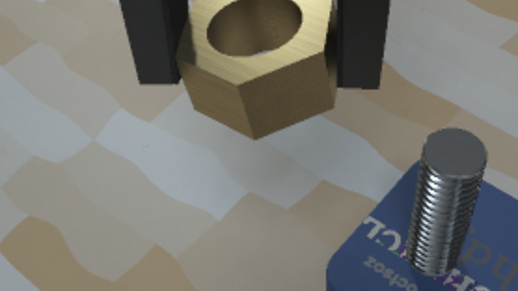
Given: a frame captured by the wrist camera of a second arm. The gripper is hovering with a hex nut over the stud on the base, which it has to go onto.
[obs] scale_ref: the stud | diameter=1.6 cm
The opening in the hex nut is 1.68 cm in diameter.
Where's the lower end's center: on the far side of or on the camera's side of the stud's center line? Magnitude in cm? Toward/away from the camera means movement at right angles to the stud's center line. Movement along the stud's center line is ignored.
1.5 cm to the camera's side
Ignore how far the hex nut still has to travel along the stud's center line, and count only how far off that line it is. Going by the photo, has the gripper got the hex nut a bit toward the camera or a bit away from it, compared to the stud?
A bit toward the camera, 15 mm.
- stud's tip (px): (455, 151)
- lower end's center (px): (269, 80)
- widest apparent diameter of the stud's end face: 62 px
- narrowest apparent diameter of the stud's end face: 47 px
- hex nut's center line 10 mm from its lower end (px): (258, 39)
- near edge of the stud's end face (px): (456, 175)
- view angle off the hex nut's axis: 47 degrees
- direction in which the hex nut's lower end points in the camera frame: [0.21, 0.61, 0.76]
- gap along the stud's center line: 3.4 cm
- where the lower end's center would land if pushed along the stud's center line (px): (280, 192)
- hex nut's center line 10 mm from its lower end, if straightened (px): (265, 39)
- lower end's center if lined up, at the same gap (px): (477, 38)
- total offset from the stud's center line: 4.2 cm
